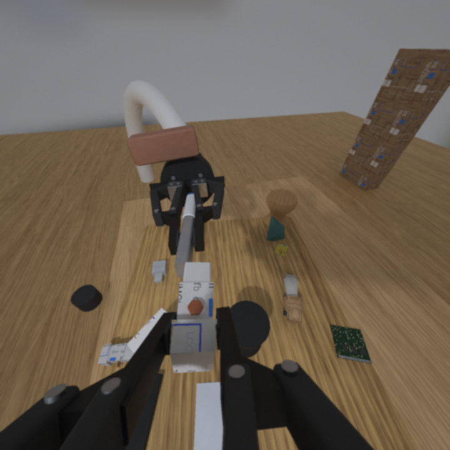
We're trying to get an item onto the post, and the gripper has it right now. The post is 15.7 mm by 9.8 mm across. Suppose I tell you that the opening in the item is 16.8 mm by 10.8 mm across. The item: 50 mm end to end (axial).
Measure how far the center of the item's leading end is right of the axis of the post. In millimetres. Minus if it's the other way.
10.0
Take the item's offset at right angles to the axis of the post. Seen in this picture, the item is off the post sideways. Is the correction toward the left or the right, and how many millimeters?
Toward the left, 10.0 mm
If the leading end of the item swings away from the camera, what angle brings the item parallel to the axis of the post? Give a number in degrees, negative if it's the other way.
0
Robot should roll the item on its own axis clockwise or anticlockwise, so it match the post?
anticlockwise
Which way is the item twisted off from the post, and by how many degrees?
Clockwise, 8°
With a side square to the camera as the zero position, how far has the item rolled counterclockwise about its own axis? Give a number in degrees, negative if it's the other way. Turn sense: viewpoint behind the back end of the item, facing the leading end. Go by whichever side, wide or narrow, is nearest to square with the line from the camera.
1
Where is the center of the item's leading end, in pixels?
[197, 273]
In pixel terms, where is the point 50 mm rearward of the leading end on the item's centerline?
[193, 362]
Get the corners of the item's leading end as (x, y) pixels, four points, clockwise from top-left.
[185, 261], [210, 262], [209, 283], [186, 283]
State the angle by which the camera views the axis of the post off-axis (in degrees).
49°
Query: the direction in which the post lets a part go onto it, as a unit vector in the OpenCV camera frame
[-0.07, -0.60, 0.80]
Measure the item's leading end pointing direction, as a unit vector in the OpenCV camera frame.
[-0.07, -0.60, 0.80]
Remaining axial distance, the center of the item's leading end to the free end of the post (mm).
2.8 mm
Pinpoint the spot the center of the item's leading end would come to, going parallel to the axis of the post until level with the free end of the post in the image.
[198, 270]
